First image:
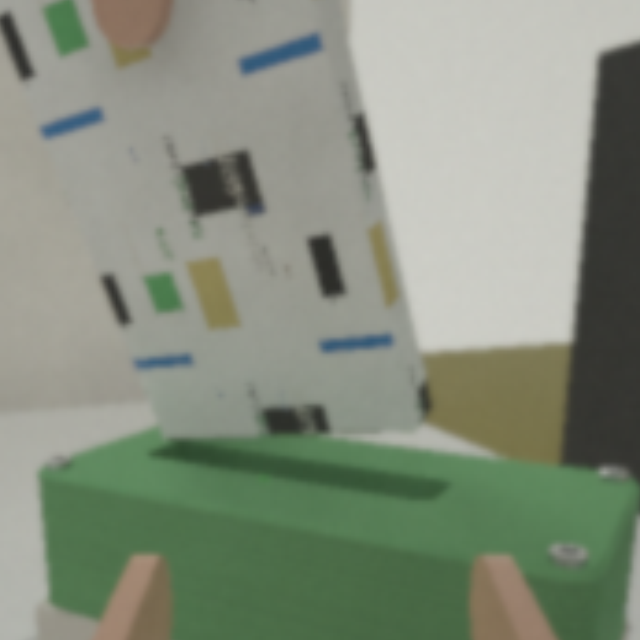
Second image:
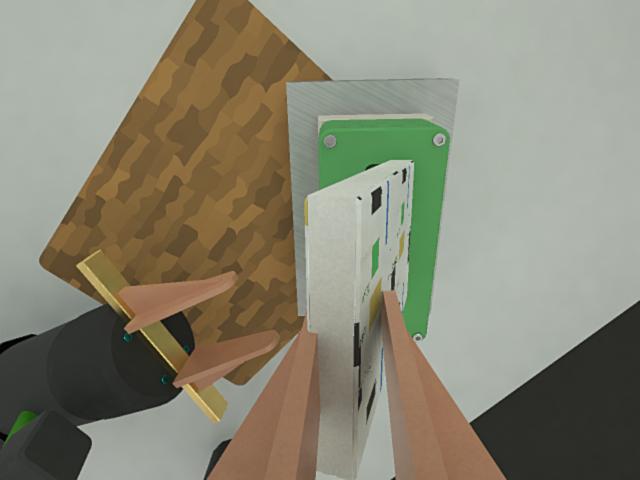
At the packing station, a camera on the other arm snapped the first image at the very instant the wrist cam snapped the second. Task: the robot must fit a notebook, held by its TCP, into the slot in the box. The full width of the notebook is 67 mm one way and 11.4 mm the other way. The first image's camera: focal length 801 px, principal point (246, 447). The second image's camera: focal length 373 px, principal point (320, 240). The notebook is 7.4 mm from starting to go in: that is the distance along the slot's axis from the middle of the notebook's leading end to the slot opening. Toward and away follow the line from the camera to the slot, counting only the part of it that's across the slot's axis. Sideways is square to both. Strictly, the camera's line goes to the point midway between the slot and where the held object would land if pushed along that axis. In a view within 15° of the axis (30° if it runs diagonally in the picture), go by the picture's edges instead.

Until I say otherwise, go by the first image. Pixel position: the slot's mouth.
(287, 467)
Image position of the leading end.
(288, 425)
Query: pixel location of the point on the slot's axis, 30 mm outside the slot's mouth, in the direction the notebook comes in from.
(287, 332)
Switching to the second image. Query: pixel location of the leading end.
(398, 231)
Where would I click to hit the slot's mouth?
(378, 234)
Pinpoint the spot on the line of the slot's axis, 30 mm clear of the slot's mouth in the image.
(387, 262)
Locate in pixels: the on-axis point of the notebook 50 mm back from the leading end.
(379, 265)
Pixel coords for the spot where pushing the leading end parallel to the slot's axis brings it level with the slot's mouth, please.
(395, 226)
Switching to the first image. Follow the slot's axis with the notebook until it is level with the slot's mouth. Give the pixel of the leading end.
(288, 455)
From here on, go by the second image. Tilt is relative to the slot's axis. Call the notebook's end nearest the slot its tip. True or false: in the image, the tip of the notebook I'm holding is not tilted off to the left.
True
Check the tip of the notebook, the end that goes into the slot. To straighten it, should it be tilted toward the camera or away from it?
Toward the camera
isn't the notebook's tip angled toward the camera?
no
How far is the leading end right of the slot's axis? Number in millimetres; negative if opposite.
9.5
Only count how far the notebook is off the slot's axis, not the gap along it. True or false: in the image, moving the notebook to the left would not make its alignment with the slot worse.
True
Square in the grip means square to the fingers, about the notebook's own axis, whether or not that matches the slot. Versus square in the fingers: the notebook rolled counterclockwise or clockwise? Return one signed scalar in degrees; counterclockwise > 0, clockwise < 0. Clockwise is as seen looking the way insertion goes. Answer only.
-1.3
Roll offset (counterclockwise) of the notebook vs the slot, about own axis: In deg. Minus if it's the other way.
1.1
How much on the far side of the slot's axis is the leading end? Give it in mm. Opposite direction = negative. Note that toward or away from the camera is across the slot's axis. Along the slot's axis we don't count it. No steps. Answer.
-0.9
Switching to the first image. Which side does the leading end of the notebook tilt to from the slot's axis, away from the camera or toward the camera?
away
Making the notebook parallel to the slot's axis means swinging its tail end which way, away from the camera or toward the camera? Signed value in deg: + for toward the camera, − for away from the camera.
-12.1
